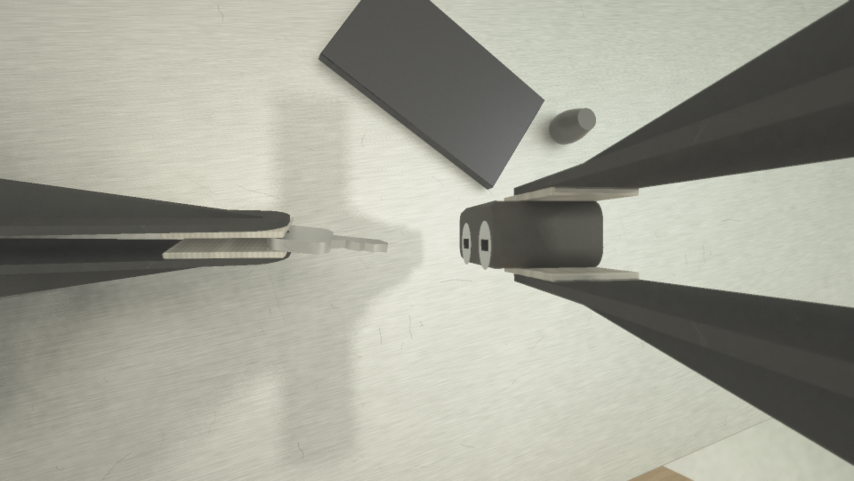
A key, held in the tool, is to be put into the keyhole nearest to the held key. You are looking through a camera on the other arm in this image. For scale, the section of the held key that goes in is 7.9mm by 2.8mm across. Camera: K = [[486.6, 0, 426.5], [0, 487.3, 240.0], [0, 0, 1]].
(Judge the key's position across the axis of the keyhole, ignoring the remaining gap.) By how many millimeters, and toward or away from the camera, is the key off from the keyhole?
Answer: 3.1 mm away from the camera.
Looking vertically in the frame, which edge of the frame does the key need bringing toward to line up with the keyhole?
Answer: The top edge
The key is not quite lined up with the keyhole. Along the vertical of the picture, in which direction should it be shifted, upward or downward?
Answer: Upward
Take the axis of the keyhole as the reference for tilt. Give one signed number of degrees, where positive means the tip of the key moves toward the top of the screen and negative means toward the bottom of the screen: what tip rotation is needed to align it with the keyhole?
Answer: 6.2
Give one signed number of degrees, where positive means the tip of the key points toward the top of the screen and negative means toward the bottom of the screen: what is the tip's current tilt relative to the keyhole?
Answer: -6.2
